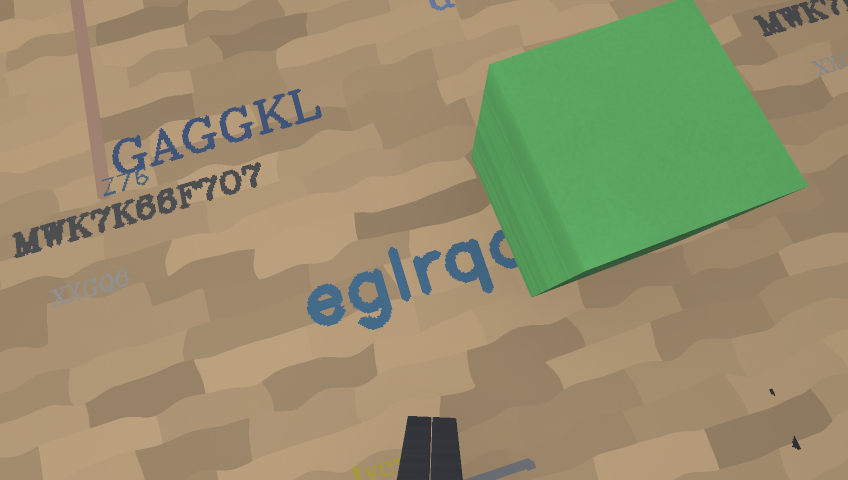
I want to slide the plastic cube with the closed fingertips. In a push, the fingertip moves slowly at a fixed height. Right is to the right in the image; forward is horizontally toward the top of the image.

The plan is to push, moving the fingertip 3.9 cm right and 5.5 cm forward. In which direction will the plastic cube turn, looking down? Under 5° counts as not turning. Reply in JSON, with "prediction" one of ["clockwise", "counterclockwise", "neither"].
{"prediction": "counterclockwise"}

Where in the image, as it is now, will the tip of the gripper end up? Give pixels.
(574, 218)

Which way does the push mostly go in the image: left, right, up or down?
up

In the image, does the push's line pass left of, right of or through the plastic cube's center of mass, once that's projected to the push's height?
Right of it
